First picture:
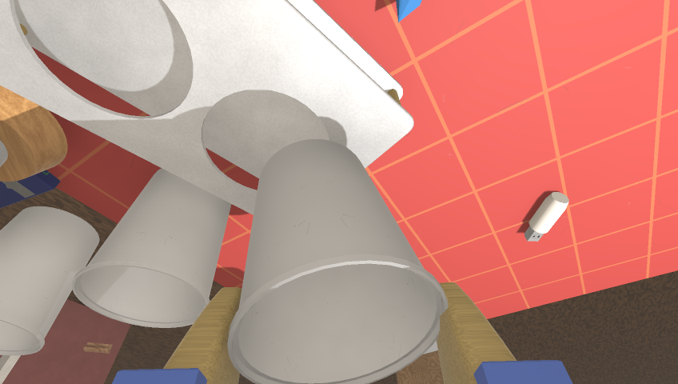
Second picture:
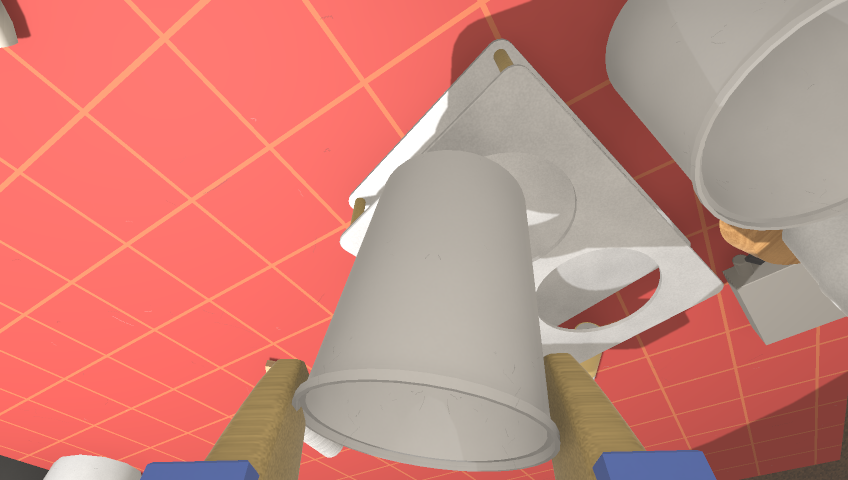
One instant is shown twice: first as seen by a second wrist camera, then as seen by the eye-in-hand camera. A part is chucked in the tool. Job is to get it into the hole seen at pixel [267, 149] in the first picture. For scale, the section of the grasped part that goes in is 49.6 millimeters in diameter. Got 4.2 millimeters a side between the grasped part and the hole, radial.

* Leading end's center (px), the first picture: (313, 188)
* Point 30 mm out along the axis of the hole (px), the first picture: (256, 194)
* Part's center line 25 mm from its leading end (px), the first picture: (320, 223)
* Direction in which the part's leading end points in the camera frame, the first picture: [-0.17, -0.56, 0.81]
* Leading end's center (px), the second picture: (452, 209)
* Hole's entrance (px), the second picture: (501, 218)
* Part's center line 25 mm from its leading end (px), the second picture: (444, 265)
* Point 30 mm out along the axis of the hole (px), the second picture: (516, 272)
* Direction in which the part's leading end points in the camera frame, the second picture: [0.14, -0.74, 0.65]
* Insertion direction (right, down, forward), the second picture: [-0.02, -0.64, 0.76]
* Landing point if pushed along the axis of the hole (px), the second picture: (450, 190)
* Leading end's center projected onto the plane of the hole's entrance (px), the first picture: (314, 171)

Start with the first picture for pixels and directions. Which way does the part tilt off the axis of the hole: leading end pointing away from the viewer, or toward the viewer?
Away

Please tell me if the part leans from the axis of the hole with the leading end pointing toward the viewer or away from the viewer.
Away

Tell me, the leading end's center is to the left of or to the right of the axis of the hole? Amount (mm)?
Right, 23.3 mm

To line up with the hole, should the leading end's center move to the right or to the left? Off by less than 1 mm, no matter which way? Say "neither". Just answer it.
Left

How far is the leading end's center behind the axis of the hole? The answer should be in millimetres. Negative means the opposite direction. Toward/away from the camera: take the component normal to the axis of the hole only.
8.9

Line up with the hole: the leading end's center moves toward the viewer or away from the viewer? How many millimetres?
Toward, 8.9 mm

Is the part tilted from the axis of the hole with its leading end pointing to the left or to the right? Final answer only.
Left

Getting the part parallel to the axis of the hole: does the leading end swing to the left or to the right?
Right

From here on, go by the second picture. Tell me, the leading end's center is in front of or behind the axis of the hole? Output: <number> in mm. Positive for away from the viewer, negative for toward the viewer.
-18.2

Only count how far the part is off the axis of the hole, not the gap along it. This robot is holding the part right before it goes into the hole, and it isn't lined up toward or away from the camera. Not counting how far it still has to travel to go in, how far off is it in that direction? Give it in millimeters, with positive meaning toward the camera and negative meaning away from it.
+18.2 mm
